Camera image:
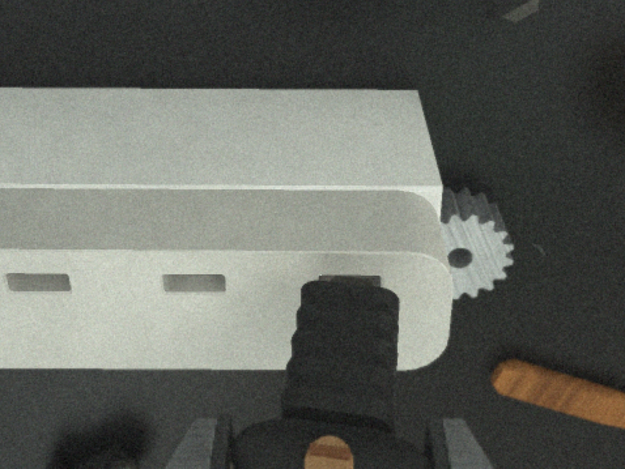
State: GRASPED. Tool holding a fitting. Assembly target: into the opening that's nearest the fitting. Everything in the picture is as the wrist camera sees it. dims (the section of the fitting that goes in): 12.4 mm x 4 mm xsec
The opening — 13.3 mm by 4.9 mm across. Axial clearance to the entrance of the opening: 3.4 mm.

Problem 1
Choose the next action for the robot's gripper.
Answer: Swing the fitting's back end 8 degrees right and 7 degrees towards the camera, pivoting on its tip. Move the fitting 0.6 mm left and 4.7 mm away from the camera. Then guide it straight in.

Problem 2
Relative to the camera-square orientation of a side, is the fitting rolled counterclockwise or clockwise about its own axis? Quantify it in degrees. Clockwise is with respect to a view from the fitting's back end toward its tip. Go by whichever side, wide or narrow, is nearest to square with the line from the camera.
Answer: 3 degrees counterclockwise
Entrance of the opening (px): (350, 285)
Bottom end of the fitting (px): (353, 280)
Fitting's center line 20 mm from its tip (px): (342, 378)
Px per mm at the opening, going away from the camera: 3.7
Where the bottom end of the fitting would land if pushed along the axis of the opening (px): (352, 268)
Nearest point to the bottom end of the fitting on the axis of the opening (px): (350, 298)
